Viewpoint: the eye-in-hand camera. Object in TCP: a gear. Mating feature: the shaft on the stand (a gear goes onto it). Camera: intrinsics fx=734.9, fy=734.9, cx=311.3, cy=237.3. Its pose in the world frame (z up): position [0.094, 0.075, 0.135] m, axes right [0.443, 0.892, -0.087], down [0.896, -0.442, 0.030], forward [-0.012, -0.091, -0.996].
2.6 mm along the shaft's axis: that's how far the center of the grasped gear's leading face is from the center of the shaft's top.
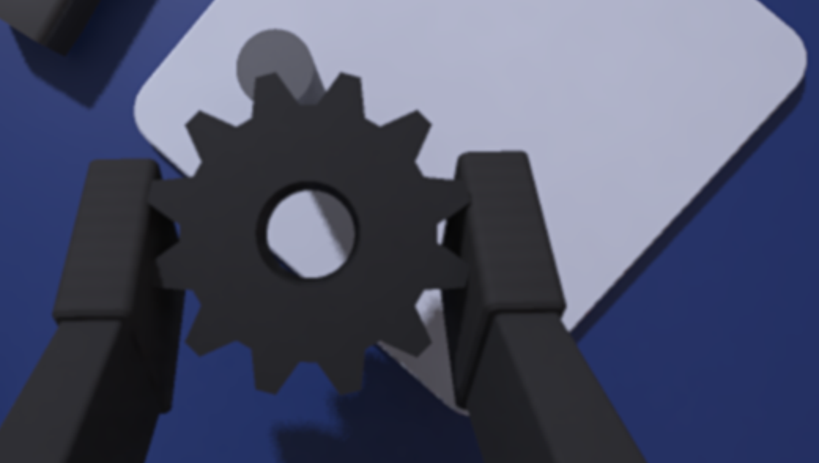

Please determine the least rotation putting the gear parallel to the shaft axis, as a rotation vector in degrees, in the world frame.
[4, 0, 0]
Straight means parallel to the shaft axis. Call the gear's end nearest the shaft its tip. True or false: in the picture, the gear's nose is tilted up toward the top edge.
False
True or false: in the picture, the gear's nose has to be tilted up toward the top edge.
True
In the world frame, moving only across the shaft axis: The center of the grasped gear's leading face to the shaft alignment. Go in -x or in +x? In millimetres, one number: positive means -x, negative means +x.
25
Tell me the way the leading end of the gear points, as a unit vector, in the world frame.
[-0.01, -0.08, -1.00]
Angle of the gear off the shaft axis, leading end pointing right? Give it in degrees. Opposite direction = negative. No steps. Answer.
-4.1
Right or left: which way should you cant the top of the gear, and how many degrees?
Left, 4.1 degrees
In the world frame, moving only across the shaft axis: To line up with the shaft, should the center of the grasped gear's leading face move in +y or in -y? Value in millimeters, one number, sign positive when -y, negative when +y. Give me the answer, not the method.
-6
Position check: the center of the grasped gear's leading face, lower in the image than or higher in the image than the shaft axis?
Lower
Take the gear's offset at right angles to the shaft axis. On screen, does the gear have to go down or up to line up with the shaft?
Up
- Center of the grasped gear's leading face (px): [310, 234]
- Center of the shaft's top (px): [274, 68]
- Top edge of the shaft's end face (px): [274, 28]
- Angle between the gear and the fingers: 52.0 degrees
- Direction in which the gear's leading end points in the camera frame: [0.02, 0.00, 1.00]
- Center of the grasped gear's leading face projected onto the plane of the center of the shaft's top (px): [312, 233]
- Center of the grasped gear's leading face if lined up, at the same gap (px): [271, 64]
